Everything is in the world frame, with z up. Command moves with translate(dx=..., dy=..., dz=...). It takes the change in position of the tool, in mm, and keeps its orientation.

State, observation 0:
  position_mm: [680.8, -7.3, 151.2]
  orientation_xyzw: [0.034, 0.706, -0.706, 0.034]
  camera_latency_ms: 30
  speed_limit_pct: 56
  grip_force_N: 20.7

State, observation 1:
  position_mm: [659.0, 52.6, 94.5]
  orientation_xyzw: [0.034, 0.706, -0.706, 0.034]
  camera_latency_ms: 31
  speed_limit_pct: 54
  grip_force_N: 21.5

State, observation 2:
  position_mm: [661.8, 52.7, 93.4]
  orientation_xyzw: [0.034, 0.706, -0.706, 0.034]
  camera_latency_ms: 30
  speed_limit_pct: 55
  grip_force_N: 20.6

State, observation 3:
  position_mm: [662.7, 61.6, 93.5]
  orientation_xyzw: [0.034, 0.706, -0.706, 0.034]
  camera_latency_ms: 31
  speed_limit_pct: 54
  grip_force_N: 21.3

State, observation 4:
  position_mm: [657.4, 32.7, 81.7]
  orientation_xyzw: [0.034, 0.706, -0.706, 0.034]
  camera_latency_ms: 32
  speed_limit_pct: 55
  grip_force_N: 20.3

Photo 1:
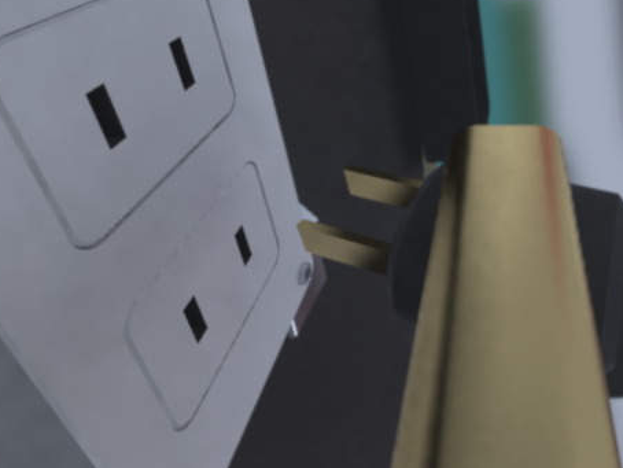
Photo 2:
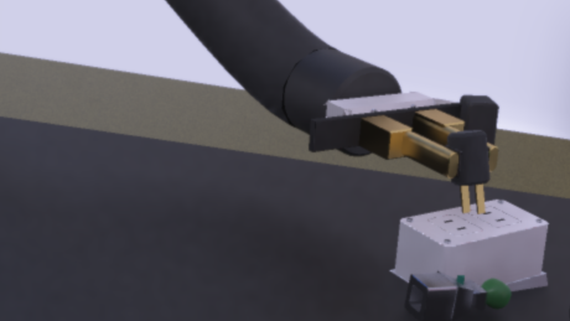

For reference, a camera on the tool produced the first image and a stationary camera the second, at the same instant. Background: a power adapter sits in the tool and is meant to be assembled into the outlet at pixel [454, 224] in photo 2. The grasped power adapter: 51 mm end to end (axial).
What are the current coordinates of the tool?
[657.4, 32.7, 81.7]
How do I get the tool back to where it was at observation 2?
translate(dx=4.4, dy=20.0, dz=11.7)
